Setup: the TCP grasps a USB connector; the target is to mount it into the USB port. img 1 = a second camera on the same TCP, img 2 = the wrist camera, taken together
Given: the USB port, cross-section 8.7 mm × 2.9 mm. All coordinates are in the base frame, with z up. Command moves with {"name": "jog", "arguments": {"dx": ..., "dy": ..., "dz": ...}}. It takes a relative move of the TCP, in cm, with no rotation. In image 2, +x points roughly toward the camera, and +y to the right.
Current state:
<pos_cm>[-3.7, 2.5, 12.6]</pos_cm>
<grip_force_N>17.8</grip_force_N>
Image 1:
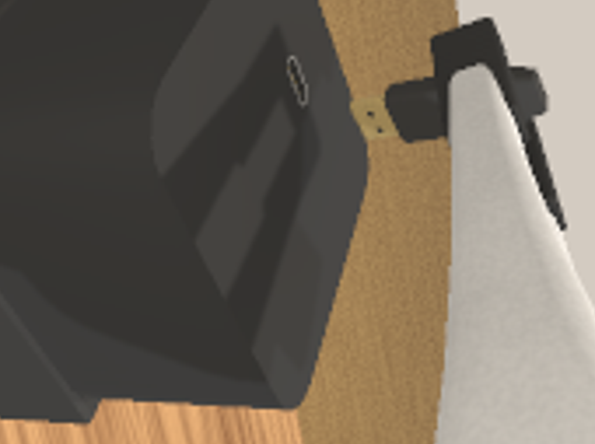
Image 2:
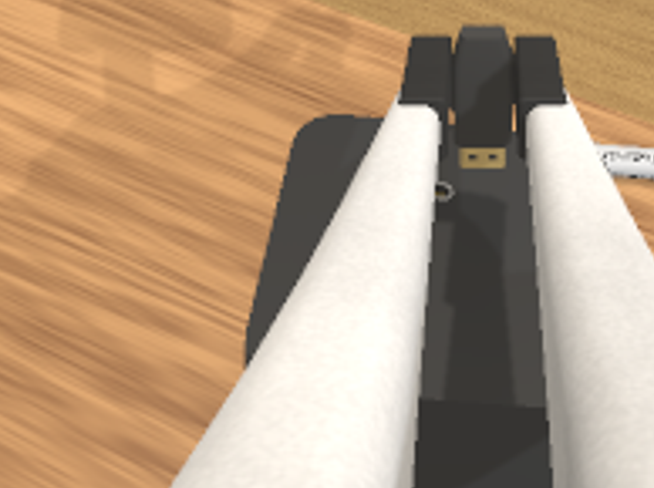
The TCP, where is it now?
[-3.7, 2.5, 12.6]

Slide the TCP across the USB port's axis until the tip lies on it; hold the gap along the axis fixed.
{"name": "jog", "arguments": {"dx": 0.0, "dy": -0.9, "dz": 0.0}}

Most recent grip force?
17.8 N

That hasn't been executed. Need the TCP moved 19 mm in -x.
{"name": "jog", "arguments": {"dx": -1.9, "dy": 0.0, "dz": 0.0}}
